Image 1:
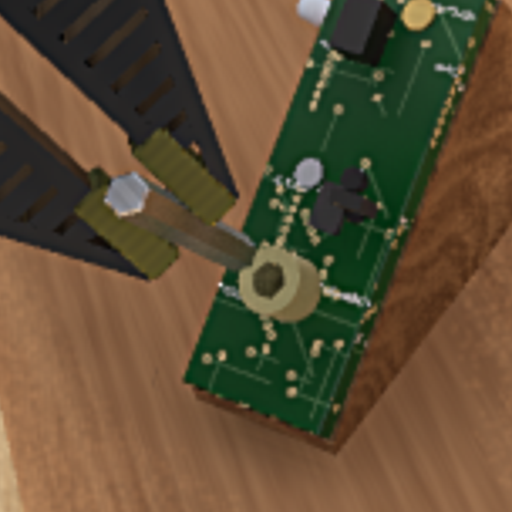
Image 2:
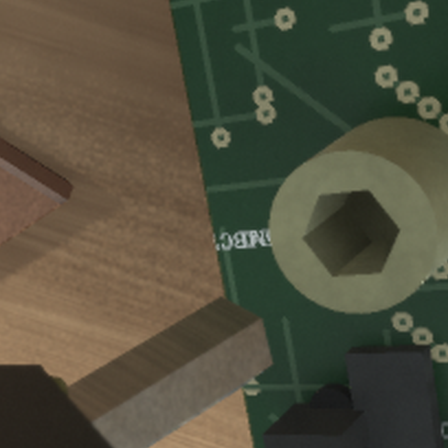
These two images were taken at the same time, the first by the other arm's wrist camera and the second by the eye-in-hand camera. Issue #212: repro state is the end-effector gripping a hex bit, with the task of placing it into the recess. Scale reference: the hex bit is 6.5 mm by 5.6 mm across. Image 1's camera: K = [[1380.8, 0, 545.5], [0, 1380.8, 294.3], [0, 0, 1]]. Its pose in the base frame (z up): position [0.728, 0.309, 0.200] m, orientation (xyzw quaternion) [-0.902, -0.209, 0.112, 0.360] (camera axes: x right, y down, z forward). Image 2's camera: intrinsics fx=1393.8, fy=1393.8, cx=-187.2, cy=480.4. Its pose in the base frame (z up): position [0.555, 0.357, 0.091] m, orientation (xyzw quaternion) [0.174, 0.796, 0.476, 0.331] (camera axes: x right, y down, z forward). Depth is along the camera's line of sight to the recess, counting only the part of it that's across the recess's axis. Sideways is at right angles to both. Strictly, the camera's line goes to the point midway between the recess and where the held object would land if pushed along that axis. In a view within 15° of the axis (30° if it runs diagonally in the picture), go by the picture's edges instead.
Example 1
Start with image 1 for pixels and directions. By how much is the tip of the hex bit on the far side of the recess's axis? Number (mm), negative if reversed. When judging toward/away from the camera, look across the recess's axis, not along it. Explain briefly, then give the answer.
Image 1: leading end at (240, 253), recess at (268, 280)
Image 2: leading end at (236, 339), recess at (350, 234)
Let g be the gap along the axis, d the offset away from image 1's camera, and s the offset downward in image 1
s ≈ -2.3 mm
In image 1 it looks 6.0 mm out along the axis: 0.52 g + 0.85 d + 0.01 s = 6.0
In image 2 it looks 9.6 mm out along the axis: 0.47 g - 0.7 d - 0.53 s = 9.6
Solving: g = 14.9 mm, d = -2.0 mm
Answer: -2.0
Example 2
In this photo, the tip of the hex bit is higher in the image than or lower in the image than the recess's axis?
higher
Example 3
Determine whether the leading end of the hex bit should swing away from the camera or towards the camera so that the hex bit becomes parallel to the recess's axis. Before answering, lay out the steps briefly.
If it were straight, the hex bit would be seen about 33° from end-on
It's seen about 21° from end-on
Its back end leans 33 - 21 = 12° towards the camera, so its leading end points away from the camera
Answer: towards
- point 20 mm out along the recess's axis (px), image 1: (208, 255)
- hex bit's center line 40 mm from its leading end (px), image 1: (144, 203)
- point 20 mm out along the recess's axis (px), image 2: (225, 337)
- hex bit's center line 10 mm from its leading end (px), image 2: (138, 399)
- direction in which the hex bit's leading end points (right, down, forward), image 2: [0.77, -0.43, 0.48]
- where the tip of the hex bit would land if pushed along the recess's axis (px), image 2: (325, 264)
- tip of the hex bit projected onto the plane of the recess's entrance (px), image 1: (282, 272)
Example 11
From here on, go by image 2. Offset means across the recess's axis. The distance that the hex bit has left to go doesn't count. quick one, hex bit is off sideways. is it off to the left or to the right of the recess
to the left
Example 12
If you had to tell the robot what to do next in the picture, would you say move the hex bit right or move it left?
I'd say move it right.
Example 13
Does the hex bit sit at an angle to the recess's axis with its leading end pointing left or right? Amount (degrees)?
right, 11 deg
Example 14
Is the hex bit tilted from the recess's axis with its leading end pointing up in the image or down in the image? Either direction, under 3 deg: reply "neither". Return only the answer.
up
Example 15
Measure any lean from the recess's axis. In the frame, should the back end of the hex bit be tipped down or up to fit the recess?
up
